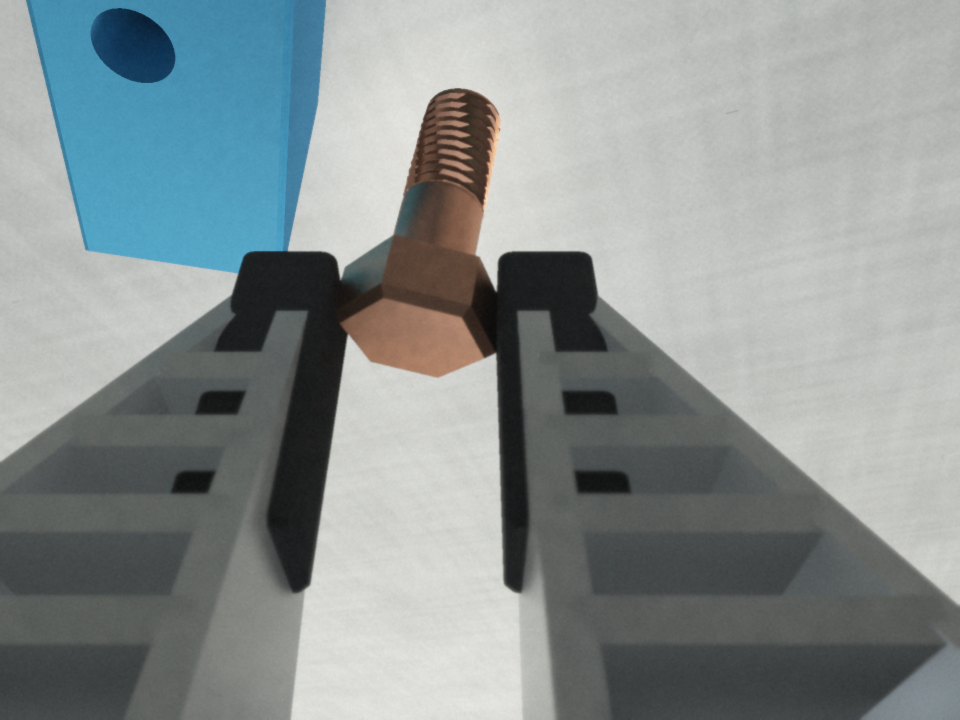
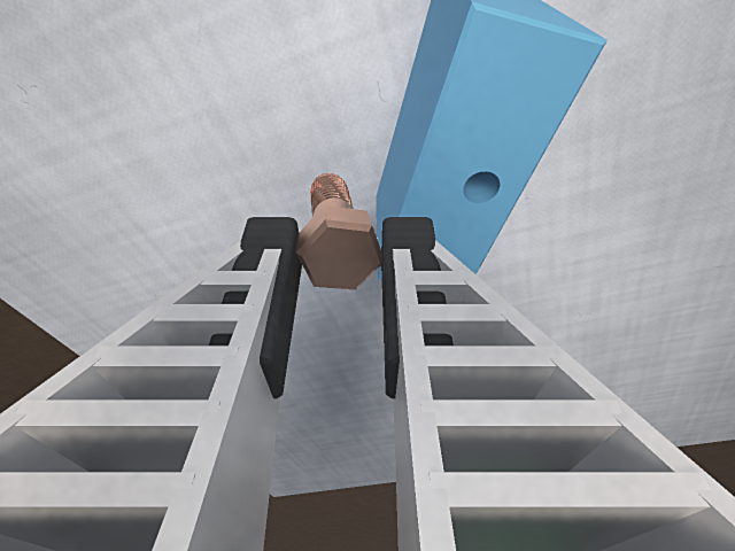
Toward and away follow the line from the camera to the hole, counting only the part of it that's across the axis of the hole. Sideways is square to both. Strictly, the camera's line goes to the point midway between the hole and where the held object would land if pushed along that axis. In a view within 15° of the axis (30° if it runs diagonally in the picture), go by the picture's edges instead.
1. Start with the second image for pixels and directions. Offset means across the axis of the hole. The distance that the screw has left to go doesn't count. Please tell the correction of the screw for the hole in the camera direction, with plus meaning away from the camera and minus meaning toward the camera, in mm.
+10.0 mm
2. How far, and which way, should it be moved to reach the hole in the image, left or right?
33.0 mm right
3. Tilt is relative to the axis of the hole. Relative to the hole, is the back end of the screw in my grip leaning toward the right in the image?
Yes
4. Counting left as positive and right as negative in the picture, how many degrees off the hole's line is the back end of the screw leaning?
-10°
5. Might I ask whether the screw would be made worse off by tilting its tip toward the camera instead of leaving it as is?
No
